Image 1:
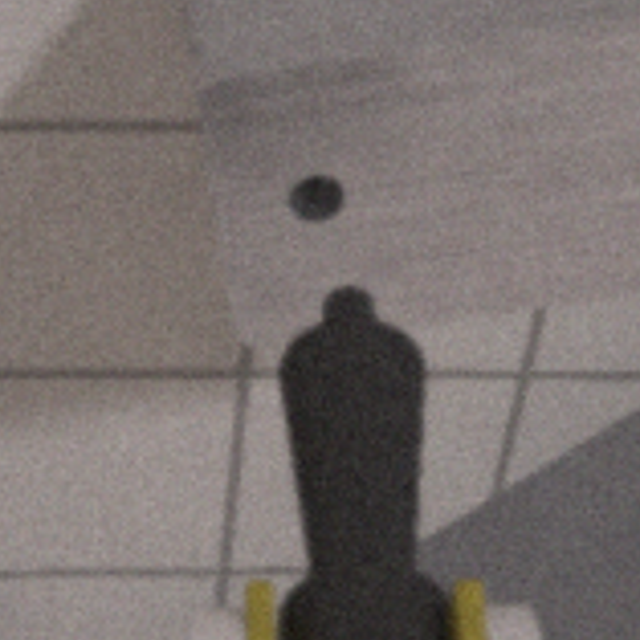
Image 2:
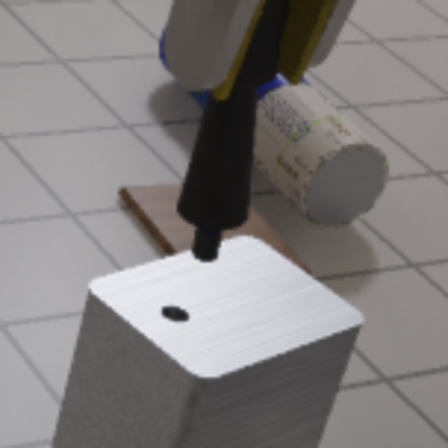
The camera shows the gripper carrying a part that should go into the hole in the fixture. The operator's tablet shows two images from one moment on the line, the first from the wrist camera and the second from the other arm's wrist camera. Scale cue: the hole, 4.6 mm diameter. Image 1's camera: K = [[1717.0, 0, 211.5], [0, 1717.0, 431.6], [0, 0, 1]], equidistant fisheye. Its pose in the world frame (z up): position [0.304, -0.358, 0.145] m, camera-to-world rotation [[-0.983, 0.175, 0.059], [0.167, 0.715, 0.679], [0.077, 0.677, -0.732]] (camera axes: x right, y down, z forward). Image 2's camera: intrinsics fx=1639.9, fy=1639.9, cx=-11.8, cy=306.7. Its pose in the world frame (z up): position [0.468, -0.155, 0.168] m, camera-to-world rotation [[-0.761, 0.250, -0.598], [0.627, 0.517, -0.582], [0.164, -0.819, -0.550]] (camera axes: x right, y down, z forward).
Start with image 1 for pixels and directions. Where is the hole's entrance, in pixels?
(316, 199)
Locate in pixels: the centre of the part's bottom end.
(348, 306)
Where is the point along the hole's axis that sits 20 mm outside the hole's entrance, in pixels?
(352, 365)
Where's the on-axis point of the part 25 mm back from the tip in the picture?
(361, 552)
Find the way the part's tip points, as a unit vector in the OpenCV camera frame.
[0.03, -0.67, 0.74]
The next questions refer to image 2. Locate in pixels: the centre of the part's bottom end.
(204, 255)
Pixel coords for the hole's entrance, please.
(175, 314)
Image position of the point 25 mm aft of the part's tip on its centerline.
(231, 104)
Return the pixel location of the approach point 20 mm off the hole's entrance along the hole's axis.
(206, 199)
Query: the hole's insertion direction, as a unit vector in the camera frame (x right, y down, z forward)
[-0.16, 0.82, 0.55]
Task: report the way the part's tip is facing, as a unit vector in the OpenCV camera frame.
[-0.07, 0.80, 0.59]
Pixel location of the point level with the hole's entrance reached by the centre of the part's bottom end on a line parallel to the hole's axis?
(186, 319)
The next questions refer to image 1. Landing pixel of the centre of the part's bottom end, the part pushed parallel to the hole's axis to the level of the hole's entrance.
(328, 216)
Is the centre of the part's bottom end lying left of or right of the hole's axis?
right
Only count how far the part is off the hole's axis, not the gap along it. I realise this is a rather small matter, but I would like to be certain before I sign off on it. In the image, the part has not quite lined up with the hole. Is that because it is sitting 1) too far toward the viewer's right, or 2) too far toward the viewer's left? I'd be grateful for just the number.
1
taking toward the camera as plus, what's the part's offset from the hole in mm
-2 mm
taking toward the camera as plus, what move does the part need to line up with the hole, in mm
+2 mm
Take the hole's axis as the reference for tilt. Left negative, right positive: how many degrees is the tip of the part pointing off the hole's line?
6°
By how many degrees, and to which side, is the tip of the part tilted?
6° to the right
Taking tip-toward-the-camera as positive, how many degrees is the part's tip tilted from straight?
-2 degrees
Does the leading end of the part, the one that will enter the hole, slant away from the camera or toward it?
away
